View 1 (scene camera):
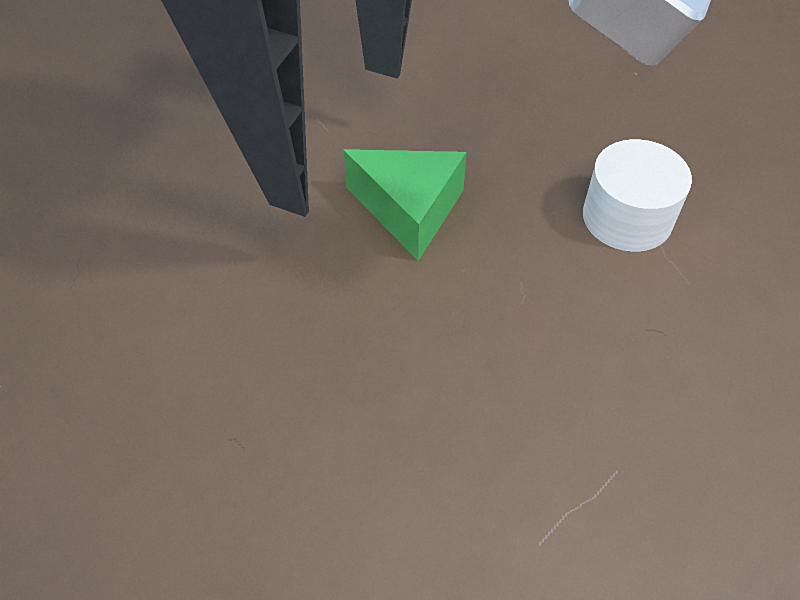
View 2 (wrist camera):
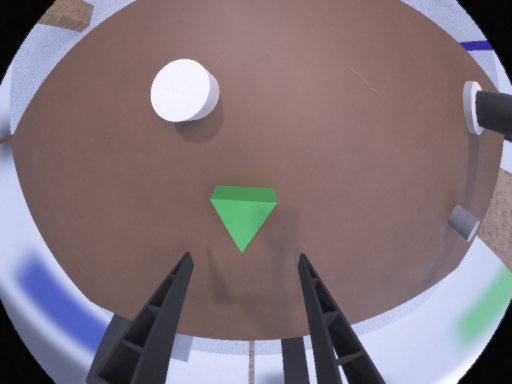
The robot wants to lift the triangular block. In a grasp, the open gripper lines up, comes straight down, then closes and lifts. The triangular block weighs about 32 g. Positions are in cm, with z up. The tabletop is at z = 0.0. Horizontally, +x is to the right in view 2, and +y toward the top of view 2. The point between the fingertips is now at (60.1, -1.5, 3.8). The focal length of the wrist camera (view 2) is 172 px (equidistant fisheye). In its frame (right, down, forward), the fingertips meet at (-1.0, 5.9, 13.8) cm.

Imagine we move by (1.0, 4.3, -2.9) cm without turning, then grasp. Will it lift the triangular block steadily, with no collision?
Yes.

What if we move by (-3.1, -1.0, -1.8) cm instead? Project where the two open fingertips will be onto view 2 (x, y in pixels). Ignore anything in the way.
(172, 250) and (262, 255)

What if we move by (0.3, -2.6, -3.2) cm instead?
(207, 255) and (293, 255)
